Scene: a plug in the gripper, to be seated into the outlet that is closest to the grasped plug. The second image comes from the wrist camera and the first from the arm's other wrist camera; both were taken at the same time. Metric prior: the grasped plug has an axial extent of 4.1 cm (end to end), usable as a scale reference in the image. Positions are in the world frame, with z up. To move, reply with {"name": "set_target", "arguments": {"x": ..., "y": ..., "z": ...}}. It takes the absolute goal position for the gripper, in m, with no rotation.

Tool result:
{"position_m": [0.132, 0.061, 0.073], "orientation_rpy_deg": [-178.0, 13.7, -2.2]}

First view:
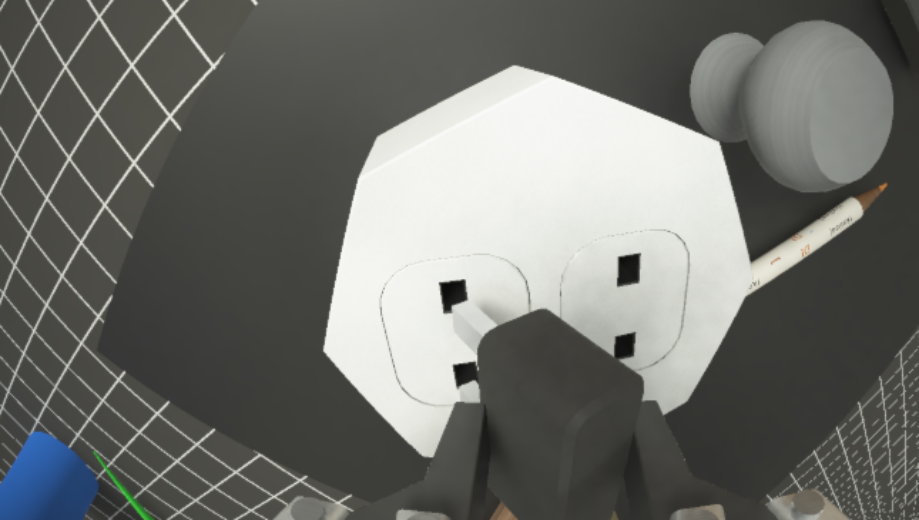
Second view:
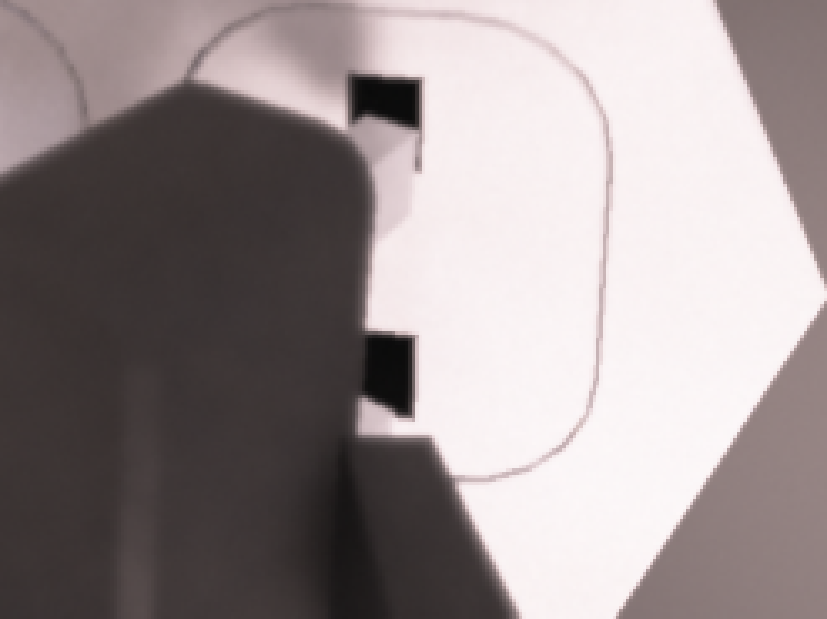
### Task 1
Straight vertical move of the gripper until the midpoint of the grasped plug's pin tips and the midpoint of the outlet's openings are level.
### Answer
{"name": "set_target", "arguments": {"x": 0.132, "y": 0.061, "z": 0.066}}

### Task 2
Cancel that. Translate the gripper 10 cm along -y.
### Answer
{"name": "set_target", "arguments": {"x": 0.132, "y": -0.039, "z": 0.073}}
